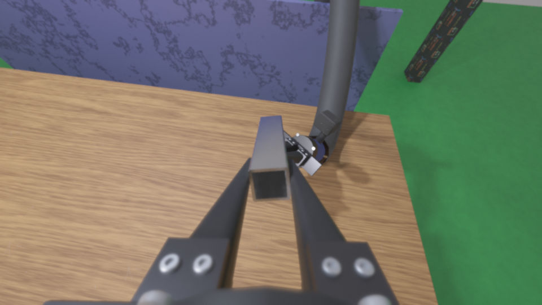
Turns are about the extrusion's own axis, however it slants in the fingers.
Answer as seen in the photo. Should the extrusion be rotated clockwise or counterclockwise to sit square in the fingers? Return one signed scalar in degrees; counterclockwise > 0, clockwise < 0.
-6
